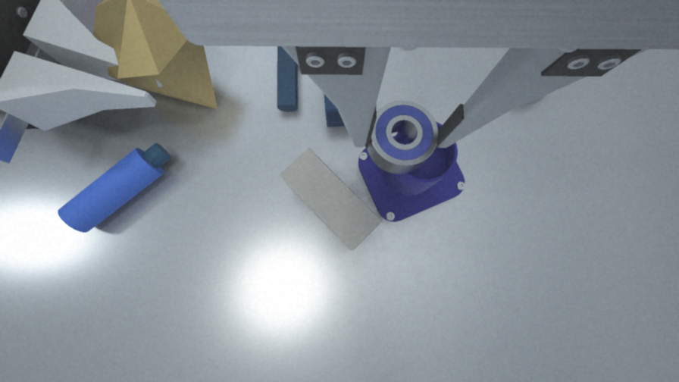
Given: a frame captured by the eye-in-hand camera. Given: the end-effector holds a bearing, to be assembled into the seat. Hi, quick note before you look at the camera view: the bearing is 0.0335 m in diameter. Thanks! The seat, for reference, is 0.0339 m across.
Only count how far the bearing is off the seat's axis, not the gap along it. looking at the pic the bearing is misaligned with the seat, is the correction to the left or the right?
to the right
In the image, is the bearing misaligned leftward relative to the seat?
Yes
